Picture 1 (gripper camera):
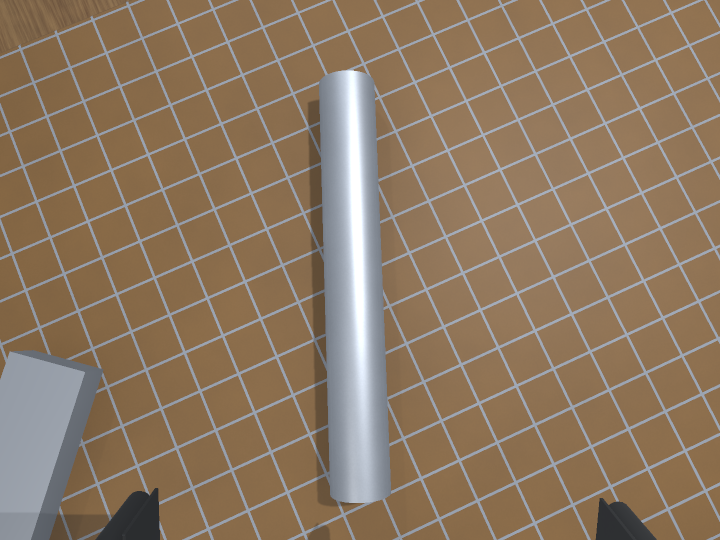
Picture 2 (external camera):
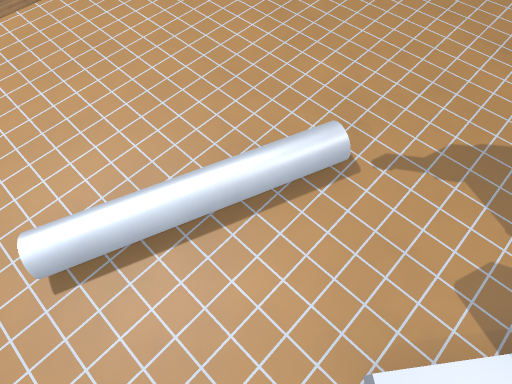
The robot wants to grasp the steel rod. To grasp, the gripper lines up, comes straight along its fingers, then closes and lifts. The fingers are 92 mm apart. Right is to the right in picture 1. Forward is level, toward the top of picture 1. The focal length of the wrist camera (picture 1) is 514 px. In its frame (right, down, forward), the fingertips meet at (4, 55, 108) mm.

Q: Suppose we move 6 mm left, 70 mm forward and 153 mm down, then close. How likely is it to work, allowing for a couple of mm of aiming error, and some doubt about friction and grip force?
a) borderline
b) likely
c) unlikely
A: a

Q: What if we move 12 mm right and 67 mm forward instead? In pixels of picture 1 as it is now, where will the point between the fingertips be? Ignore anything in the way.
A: (431, 221)

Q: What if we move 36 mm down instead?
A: (373, 481)

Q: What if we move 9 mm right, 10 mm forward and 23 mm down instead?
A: (409, 454)
